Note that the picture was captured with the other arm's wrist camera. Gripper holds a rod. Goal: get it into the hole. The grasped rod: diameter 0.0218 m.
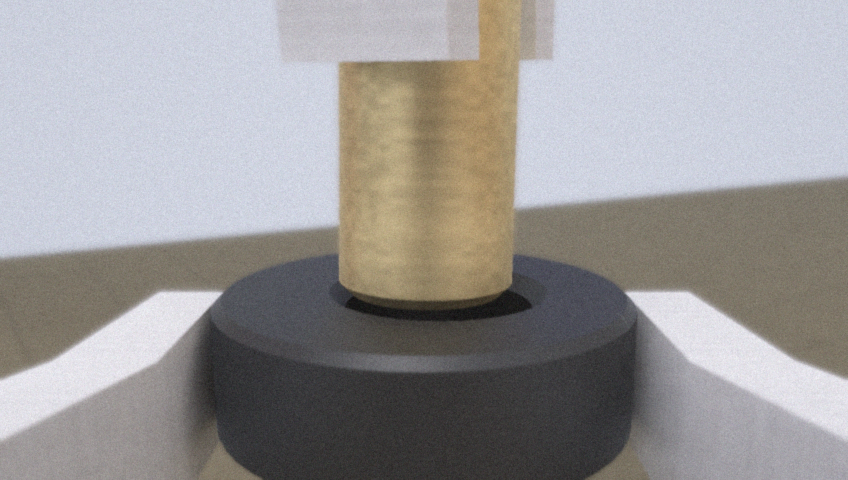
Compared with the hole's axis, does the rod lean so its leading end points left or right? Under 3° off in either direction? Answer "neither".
neither
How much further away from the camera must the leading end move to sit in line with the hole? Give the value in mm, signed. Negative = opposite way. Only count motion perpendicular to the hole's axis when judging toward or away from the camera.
2
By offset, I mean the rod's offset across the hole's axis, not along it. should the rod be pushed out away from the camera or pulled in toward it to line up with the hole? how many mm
pushed out away from the camera, 2 mm
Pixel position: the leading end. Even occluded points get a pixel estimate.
[425, 290]
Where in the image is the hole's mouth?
[438, 289]
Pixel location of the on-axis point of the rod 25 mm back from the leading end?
[428, 90]
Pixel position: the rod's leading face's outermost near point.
[424, 310]
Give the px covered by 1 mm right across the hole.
7.7
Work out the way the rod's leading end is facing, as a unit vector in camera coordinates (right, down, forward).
[-0.01, 0.98, 0.19]
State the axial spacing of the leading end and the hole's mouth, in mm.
0 mm
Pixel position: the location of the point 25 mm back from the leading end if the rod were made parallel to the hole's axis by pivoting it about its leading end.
[425, 90]
